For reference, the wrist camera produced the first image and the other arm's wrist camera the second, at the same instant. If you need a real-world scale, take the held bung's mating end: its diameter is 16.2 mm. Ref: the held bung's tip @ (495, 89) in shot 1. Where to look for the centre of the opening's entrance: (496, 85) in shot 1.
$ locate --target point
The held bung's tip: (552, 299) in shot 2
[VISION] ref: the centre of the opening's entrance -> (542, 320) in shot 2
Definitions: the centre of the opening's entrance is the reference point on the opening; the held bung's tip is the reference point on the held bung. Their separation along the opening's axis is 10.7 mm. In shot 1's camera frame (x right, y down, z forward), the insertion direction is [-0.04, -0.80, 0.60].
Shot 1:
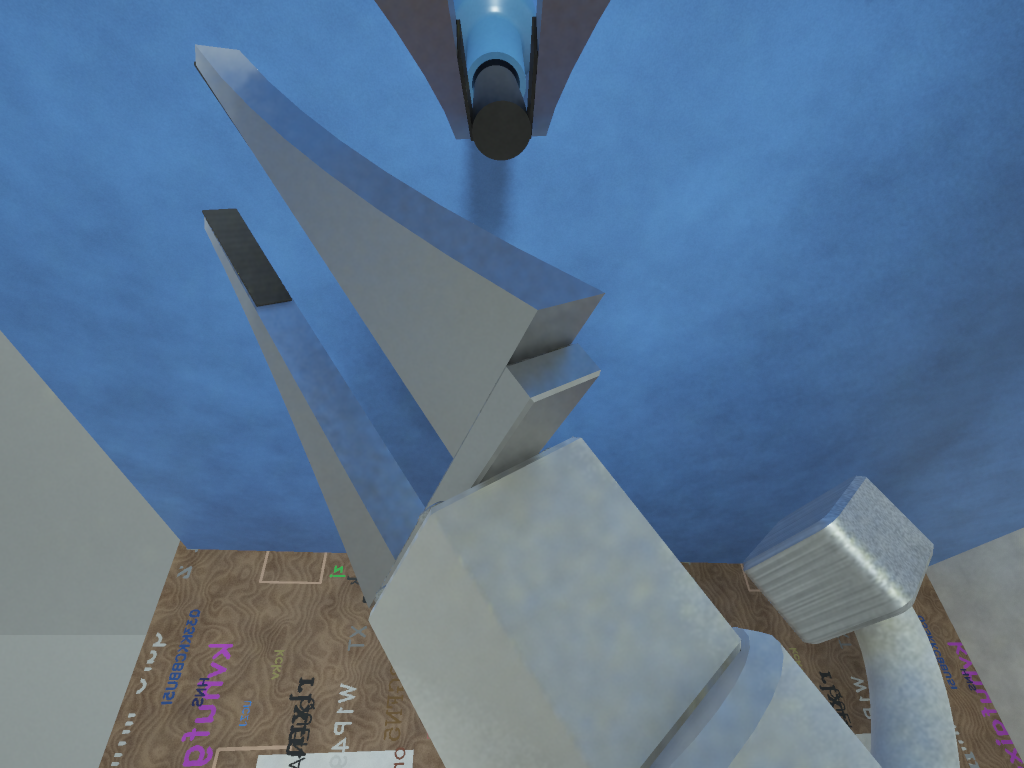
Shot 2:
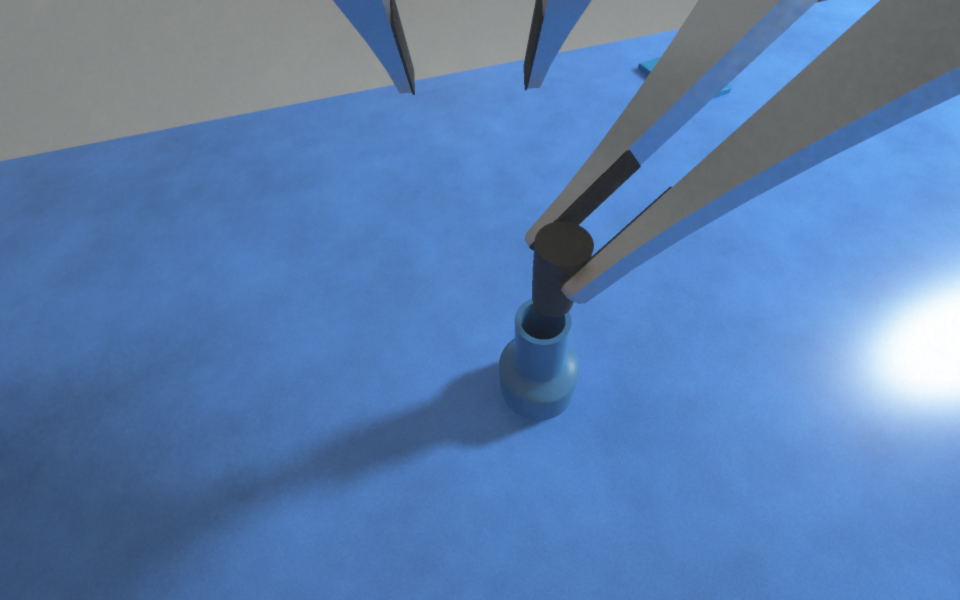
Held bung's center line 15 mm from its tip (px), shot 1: (498, 109)
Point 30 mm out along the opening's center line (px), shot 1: (497, 128)
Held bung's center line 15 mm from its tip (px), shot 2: (557, 273)
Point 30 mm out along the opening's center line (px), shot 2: (547, 268)
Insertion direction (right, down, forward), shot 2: [0.07, 0.57, 0.82]
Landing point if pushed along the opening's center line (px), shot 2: (550, 316)
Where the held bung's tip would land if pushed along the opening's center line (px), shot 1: (495, 75)
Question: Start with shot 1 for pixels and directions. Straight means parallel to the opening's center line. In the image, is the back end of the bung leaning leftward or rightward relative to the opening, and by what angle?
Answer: Rightward, 2°
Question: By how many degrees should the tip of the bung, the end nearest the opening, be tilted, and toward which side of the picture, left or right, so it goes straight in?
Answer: 2° to the right
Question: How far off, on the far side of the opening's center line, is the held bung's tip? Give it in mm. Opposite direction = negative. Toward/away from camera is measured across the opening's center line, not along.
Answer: -3.3
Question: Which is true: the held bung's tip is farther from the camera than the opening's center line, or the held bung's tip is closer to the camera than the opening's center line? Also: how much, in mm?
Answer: 3.3 mm closer
